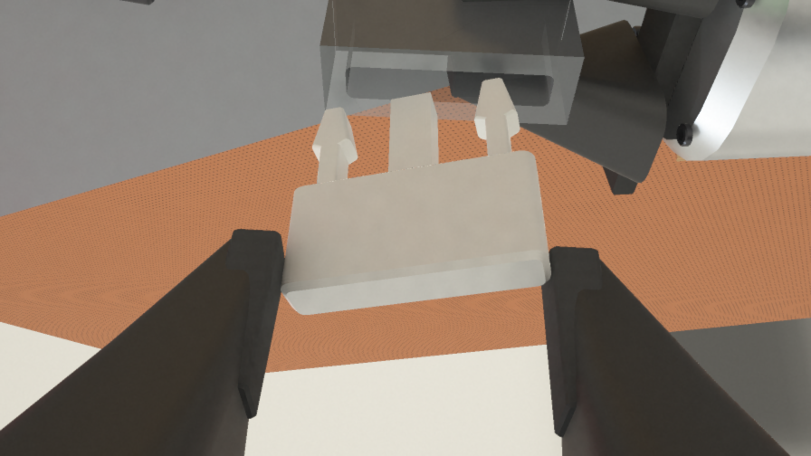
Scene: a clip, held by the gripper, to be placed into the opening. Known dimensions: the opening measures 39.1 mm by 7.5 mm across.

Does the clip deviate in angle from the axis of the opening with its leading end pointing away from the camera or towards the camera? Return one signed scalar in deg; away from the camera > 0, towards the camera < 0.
-2
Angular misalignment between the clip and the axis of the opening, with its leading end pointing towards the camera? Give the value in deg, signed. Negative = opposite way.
2
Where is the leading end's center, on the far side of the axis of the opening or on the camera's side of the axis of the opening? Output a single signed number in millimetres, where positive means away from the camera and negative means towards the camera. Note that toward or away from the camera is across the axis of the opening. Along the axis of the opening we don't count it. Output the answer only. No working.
1.8
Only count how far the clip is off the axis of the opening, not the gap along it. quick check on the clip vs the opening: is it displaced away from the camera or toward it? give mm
away from the camera, 1.8 mm
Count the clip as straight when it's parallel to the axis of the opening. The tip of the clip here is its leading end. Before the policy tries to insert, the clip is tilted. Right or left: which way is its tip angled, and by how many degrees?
Left, 2 degrees
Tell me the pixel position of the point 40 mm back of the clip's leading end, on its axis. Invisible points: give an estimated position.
(413, 283)
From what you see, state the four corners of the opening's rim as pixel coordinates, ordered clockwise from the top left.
(345, 66), (555, 75), (548, 106), (346, 97)
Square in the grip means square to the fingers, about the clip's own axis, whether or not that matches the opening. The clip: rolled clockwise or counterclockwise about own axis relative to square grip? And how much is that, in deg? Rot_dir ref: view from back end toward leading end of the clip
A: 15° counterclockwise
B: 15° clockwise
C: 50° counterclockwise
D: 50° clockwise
A
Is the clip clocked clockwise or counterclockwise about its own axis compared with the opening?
Counterclockwise
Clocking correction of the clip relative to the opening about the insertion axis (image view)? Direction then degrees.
CW 15 deg
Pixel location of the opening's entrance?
(448, 87)
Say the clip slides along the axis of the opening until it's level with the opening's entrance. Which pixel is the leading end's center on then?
(415, 93)
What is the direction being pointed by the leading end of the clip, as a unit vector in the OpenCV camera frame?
[0.01, -0.79, 0.61]
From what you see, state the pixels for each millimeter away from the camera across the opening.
4.2
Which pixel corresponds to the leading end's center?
(414, 106)
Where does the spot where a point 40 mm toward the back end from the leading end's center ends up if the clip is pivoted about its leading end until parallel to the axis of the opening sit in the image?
(406, 277)
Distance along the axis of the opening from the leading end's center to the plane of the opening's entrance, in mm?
3.6 mm
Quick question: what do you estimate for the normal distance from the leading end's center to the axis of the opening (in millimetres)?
6.6 mm
